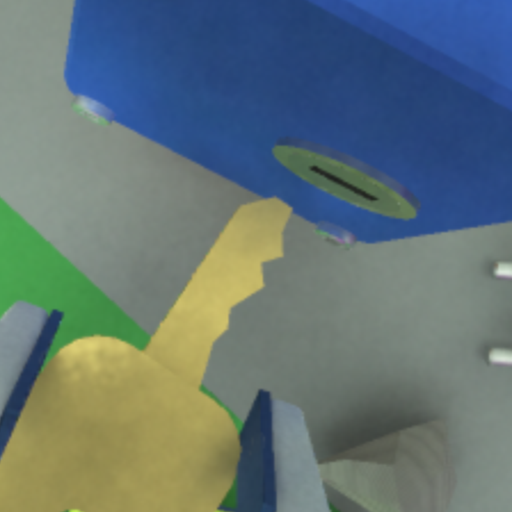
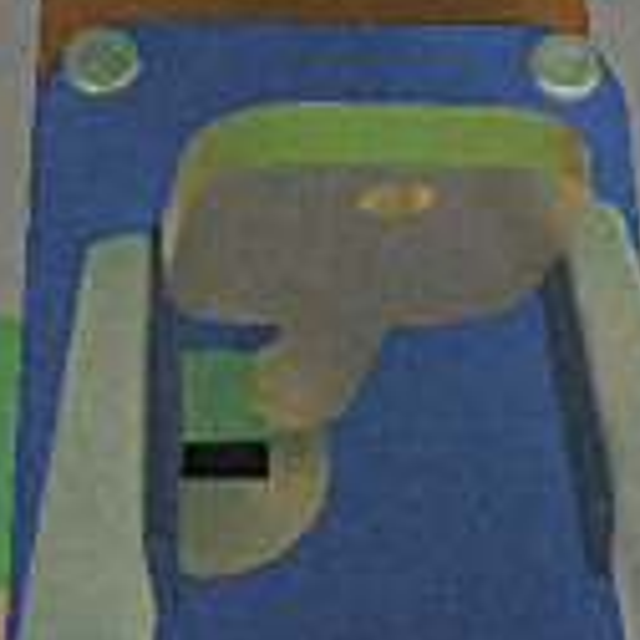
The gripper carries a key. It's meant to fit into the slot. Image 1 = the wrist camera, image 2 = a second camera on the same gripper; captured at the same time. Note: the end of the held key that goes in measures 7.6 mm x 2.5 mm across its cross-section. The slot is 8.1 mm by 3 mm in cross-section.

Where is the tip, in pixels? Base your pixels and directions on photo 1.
(282,203)
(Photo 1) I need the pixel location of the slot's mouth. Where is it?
(343,183)
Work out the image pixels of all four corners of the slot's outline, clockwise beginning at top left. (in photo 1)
(307,167), (314,164), (379,198), (371,201)
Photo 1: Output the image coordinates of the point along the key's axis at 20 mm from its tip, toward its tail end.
(180,359)
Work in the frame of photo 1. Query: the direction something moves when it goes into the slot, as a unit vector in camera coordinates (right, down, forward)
[0.43, -0.87, 0.24]
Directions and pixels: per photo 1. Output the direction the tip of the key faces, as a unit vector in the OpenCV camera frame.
[0.54, -0.80, 0.25]
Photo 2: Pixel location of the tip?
(280,413)
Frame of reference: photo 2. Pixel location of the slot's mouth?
(213,460)
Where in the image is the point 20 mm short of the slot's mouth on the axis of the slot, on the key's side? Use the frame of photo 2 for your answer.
(212,365)
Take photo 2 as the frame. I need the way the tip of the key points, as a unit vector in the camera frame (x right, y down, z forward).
[-0.22, 0.44, 0.87]
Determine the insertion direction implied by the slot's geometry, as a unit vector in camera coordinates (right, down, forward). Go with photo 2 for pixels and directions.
[-0.09, 0.44, 0.89]
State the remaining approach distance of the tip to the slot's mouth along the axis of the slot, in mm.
4.9 mm
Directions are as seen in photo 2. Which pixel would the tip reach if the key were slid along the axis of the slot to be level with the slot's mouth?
(279,435)
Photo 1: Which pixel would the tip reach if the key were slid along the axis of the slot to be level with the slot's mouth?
(300,165)
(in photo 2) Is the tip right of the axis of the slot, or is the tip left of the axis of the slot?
right
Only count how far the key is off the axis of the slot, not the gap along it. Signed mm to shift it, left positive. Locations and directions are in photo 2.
4.8 mm
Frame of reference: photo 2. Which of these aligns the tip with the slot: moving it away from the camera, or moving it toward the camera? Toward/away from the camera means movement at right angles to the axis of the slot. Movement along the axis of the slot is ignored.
toward
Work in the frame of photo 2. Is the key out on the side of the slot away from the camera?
Yes
